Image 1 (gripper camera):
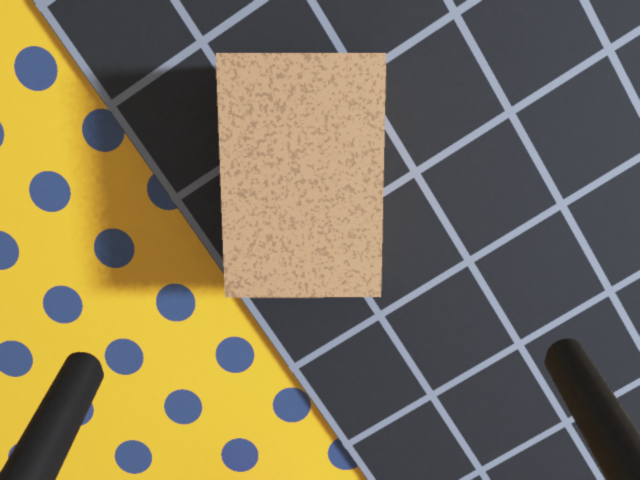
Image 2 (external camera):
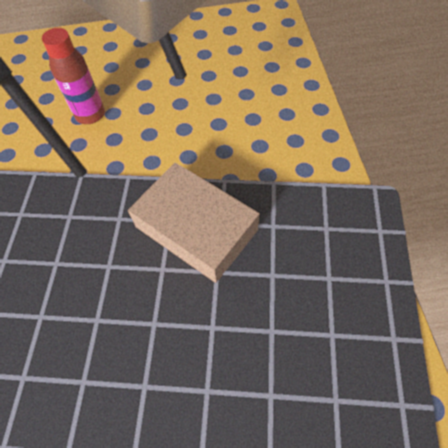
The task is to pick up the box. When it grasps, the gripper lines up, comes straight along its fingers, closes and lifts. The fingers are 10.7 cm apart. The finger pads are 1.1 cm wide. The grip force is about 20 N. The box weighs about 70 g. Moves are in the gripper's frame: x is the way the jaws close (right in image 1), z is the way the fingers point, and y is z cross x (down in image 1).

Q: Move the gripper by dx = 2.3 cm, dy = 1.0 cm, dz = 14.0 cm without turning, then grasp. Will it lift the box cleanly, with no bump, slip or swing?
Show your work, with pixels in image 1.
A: Open fingertips: [255, 172] and [475, 166]
Their height above the table: 1.4 cm
Way in: a finger hits the box at [241, 202].
Answer: No.
